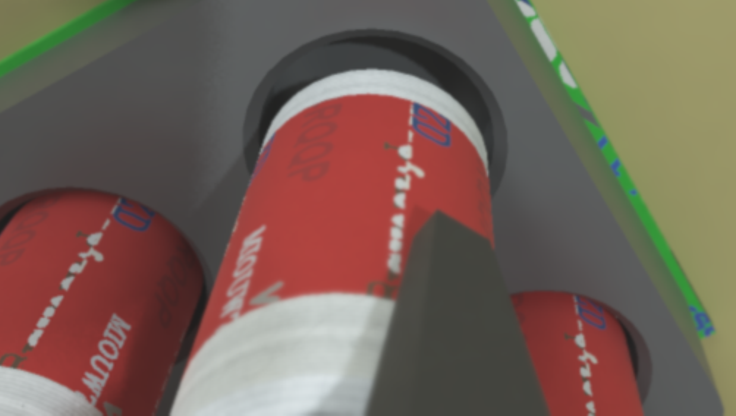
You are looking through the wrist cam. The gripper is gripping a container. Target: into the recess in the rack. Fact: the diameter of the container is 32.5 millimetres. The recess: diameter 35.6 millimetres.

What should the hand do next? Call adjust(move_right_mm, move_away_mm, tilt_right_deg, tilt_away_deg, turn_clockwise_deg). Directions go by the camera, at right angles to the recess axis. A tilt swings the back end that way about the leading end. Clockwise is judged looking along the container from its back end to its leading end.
adjust(-0.3, -0.2, 0, 0, 0)
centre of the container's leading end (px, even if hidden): [376, 162]
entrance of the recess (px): [376, 149]
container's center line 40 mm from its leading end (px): [350, 363]
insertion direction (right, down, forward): [-0.02, -0.44, 0.90]
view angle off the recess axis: 32°
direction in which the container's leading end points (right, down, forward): [-0.03, -0.45, 0.89]
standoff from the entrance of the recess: 3 mm
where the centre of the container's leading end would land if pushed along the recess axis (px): [378, 150]
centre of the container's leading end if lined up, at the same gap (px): [374, 160]
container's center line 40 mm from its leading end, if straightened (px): [348, 361]
